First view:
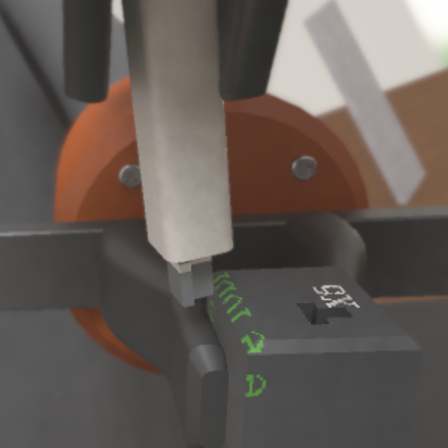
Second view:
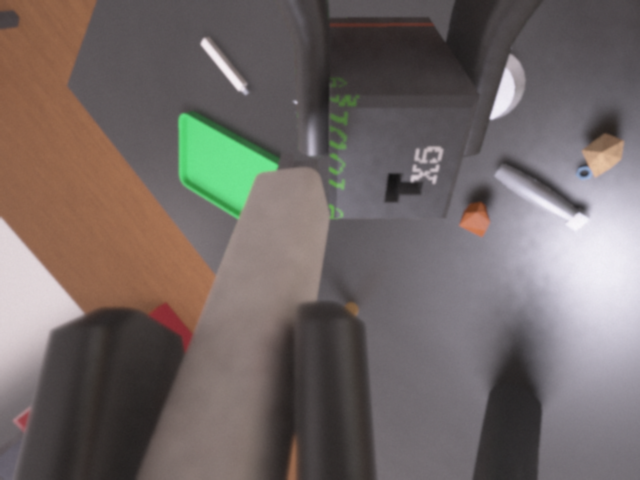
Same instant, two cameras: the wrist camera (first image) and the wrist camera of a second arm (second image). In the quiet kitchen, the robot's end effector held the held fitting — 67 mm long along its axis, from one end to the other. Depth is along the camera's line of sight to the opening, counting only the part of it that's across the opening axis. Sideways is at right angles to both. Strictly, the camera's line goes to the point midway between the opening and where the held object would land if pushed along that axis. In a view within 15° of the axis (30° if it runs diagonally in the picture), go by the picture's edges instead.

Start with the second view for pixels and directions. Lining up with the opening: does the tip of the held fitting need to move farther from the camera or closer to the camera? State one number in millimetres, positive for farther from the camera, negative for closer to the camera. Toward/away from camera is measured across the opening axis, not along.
+6.3
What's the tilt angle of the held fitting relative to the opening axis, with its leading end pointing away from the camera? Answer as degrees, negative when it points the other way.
0
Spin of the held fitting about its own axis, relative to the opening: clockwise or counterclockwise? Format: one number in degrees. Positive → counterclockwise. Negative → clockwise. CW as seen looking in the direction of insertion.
+12
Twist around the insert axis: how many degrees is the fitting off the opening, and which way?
12°, counterclockwise
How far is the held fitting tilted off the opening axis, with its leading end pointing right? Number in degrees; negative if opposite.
+6
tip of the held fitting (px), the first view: (193, 295)
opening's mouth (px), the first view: (326, 312)
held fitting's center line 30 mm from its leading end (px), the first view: (172, 61)
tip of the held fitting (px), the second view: (302, 165)
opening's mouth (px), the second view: (404, 188)
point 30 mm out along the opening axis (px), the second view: (449, 375)
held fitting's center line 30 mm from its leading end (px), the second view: (251, 357)
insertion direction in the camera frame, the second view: [0.01, -0.69, 0.72]
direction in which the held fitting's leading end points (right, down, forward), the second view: [0.12, -0.70, 0.70]
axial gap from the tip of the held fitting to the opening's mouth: 0.5 mm
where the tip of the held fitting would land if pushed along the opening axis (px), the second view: (302, 163)
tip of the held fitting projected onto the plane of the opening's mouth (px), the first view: (193, 299)
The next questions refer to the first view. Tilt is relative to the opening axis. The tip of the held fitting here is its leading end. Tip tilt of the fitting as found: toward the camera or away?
As found, the tip is tilted 3° away from the camera.
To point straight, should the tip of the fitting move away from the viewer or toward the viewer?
toward
